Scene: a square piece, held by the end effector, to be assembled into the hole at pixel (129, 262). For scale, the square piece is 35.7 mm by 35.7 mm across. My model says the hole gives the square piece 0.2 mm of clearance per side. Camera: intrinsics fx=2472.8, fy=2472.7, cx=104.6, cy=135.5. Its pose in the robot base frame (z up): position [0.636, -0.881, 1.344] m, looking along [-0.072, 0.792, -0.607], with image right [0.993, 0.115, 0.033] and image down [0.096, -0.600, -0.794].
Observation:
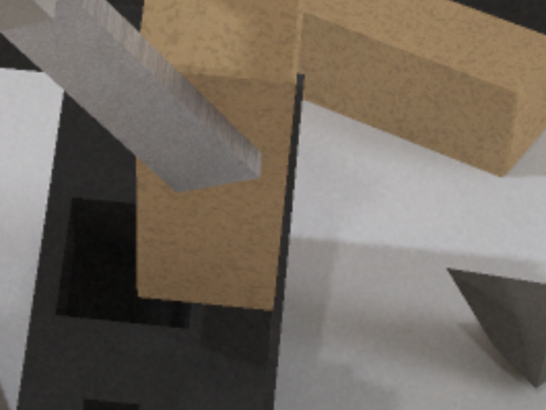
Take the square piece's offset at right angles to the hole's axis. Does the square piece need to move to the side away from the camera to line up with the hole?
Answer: Yes
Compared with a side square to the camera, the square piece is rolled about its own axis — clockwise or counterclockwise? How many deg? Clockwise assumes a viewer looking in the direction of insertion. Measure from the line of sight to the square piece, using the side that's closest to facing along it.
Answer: 3° clockwise
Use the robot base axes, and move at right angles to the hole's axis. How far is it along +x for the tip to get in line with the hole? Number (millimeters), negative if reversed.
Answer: -22
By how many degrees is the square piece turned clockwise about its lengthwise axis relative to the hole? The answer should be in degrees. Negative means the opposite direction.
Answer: 0
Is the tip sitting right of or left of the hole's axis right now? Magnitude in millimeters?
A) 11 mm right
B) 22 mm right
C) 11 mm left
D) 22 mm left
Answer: B
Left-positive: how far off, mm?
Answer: -22 mm
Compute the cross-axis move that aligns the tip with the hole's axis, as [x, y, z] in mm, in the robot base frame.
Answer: [-22.1, 0.0, 0.0]
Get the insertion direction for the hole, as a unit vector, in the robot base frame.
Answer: [0.00, 0.40, -0.92]
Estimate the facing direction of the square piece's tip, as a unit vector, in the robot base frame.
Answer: [0.00, 0.40, -0.92]
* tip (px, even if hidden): x=211, y=245
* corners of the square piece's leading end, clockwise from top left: x=156, y=184, x=279, y=196, x=268, y=307, x=142, y=295
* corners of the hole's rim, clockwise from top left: x=72, y=197, x=202, y=210, x=189, y=328, x=55, y=315
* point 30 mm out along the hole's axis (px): x=128, y=210
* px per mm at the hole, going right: 3.7
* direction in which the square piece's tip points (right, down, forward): [0.02, 0.49, 0.87]
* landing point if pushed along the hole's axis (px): x=210, y=270
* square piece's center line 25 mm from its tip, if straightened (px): x=213, y=201
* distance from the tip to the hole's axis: 22 mm
